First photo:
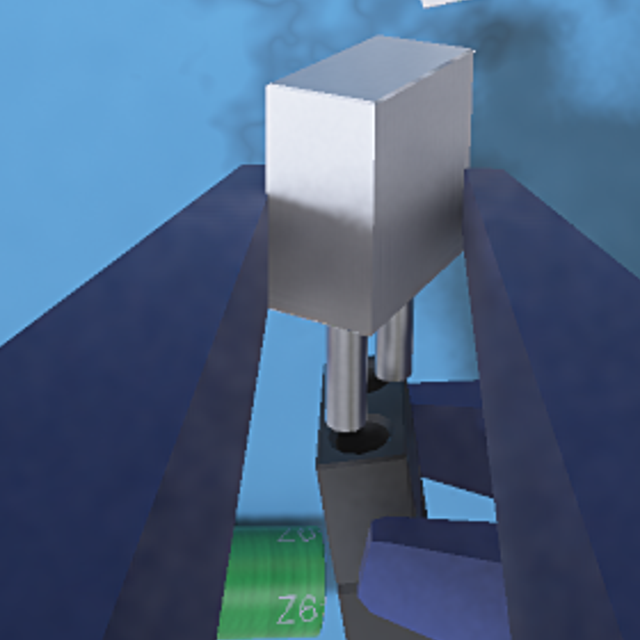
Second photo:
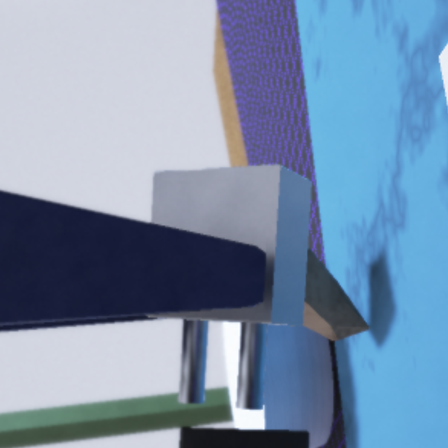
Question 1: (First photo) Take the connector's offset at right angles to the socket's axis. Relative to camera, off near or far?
Near
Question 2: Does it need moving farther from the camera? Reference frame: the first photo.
Yes.
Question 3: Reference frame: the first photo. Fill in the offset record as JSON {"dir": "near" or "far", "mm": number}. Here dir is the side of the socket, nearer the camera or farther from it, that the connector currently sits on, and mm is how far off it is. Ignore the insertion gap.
{"dir": "near", "mm": 4.8}
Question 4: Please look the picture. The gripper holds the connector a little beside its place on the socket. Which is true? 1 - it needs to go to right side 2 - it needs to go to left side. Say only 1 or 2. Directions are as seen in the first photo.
2
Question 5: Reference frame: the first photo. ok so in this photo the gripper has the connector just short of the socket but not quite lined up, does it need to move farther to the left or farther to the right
farther to the left
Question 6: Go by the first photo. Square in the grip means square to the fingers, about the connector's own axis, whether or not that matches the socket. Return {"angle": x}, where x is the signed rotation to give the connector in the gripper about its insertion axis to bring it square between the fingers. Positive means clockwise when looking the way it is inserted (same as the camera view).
{"angle": -28}
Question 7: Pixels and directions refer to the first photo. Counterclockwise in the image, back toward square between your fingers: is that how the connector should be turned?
Yes
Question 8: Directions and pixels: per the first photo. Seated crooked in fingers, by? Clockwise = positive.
+28°
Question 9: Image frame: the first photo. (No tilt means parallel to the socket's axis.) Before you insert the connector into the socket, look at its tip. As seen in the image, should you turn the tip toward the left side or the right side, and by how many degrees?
The right side, 9 degrees
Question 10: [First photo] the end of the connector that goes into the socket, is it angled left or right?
left
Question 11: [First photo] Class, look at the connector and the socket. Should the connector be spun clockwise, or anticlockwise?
anticlockwise
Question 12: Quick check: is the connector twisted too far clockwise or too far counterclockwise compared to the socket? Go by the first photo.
clockwise
